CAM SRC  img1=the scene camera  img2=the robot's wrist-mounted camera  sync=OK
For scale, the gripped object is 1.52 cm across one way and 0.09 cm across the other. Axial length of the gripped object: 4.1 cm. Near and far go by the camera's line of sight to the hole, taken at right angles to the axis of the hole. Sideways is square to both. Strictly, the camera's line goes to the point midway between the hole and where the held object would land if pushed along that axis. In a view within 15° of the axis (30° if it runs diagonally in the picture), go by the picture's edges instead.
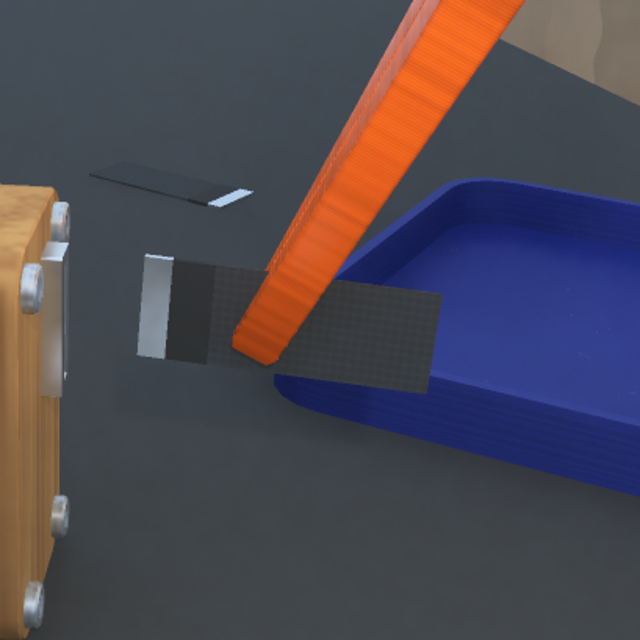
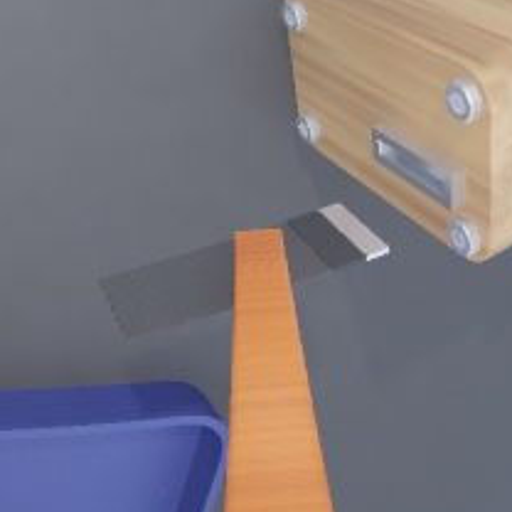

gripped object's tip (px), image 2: (363, 226)
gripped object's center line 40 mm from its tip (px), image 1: (423, 343)
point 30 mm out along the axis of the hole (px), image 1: (282, 334)
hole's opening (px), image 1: (65, 320)

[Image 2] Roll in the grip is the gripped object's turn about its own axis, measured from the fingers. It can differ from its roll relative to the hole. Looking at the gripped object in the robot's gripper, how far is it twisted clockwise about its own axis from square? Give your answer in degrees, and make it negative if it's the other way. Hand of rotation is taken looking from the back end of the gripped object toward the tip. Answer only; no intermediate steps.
0
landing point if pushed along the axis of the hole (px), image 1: (72, 301)
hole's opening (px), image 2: (410, 167)

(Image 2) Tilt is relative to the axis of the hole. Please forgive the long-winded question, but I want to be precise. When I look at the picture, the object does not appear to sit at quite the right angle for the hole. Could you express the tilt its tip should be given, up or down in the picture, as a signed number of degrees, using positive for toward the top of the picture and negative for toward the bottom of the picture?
+5°

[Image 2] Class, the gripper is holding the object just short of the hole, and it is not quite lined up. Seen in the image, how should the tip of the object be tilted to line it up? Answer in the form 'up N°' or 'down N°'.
up 5°
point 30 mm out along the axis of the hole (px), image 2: (245, 240)
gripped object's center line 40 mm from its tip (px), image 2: (121, 306)
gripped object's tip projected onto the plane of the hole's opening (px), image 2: (412, 202)

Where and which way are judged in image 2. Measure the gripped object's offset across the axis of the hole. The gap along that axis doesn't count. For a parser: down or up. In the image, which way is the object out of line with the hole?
down

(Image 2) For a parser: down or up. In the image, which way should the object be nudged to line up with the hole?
up
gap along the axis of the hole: 9.8 mm
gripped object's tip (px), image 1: (141, 305)

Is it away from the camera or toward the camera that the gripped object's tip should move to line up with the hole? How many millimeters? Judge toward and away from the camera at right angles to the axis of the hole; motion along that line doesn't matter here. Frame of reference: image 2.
toward, 4.2 mm

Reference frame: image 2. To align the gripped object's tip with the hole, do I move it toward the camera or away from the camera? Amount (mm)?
toward, 4.2 mm
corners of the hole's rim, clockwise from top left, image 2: (379, 142), (442, 183), (443, 195), (380, 153)

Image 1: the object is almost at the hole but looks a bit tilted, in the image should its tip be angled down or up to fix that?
its tip should be angled down.

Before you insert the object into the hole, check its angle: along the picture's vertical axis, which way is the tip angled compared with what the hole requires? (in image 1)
Up
